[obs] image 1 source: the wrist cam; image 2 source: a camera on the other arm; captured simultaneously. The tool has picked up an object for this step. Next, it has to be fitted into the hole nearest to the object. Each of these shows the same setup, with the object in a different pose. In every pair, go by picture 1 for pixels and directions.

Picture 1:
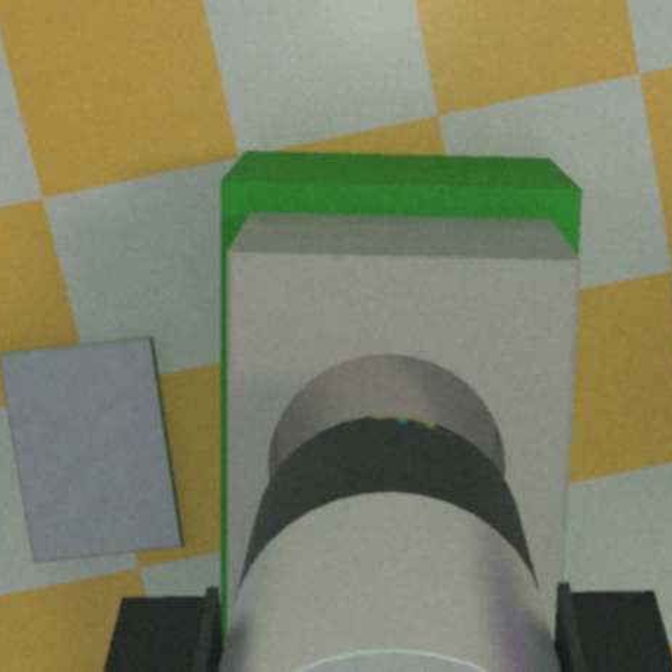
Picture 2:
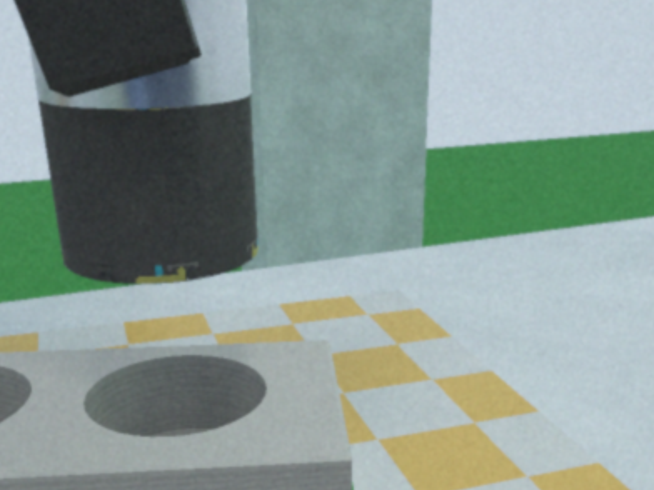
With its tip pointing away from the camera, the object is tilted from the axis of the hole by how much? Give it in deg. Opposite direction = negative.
0

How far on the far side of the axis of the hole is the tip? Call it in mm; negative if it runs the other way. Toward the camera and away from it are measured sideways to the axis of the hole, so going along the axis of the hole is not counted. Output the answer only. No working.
0

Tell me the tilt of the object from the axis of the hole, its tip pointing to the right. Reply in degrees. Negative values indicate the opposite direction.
0

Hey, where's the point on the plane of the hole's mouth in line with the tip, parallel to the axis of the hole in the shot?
x=386, y=468

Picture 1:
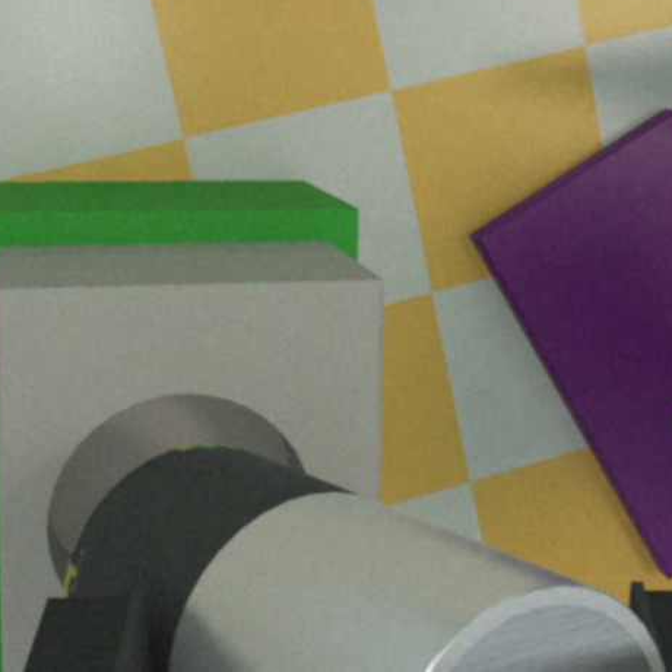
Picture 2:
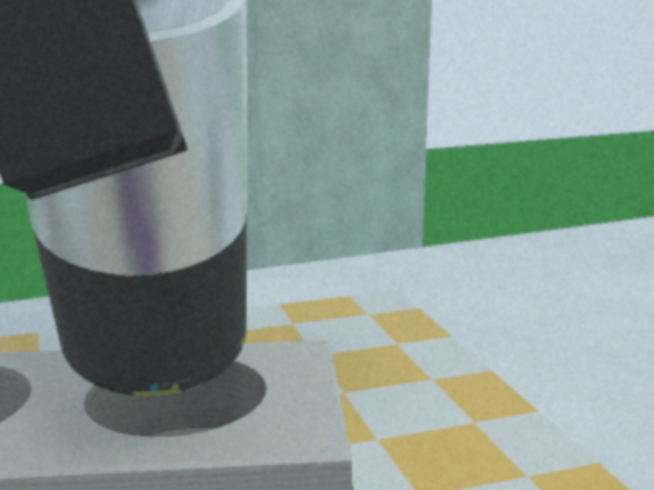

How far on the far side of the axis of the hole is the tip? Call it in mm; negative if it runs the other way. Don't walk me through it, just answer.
3

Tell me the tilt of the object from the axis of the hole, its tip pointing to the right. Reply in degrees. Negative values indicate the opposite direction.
-21

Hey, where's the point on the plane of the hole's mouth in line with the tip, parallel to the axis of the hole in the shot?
x=181, y=542
